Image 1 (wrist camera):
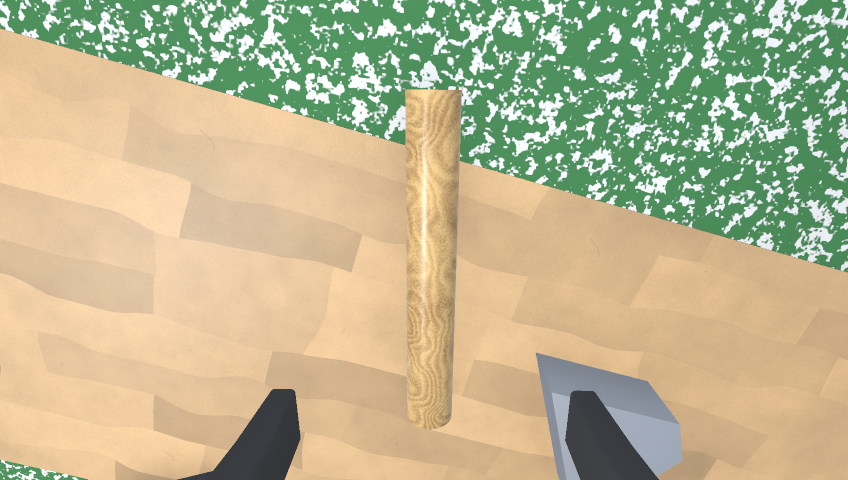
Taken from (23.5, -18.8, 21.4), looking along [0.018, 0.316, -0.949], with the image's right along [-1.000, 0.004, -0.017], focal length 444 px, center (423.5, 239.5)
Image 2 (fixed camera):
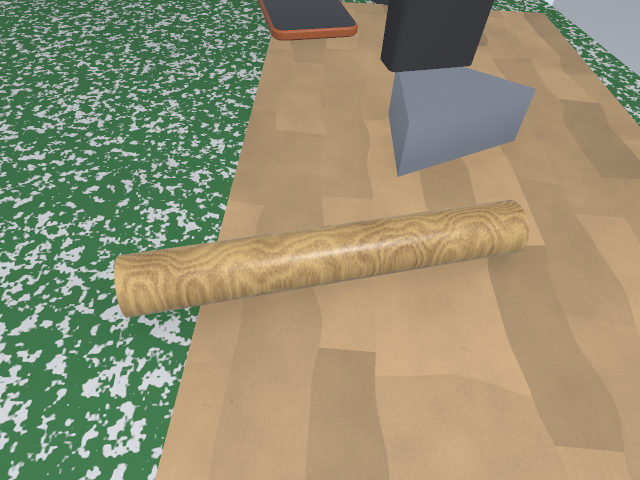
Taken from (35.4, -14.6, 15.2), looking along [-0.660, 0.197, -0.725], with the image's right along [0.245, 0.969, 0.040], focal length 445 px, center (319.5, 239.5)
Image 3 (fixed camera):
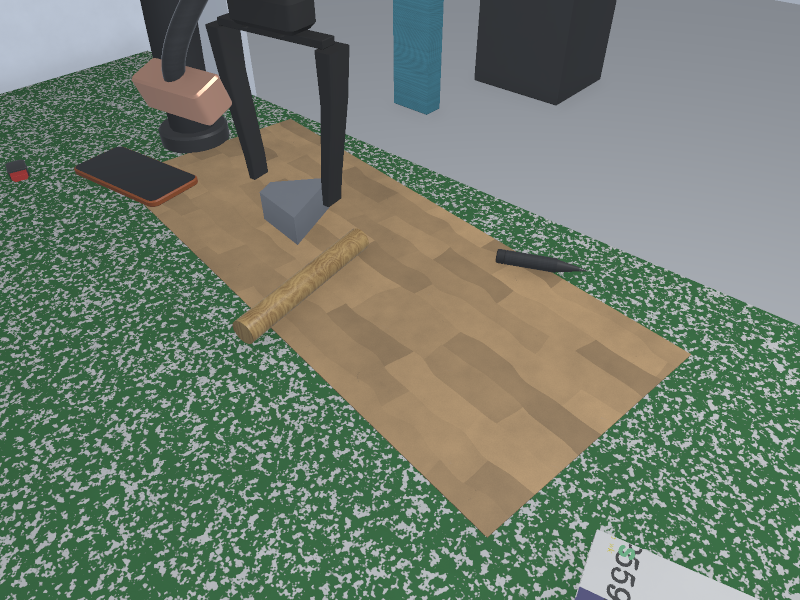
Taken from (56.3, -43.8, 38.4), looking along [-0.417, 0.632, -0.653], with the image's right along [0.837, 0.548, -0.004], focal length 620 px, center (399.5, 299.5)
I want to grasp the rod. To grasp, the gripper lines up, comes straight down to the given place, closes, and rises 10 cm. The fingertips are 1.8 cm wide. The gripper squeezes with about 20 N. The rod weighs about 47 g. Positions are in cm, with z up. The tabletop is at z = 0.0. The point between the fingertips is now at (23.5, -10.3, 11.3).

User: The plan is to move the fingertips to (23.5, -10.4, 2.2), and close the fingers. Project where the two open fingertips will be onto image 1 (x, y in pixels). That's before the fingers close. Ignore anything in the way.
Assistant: (354, 280) and (511, 280)

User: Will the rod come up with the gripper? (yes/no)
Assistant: no
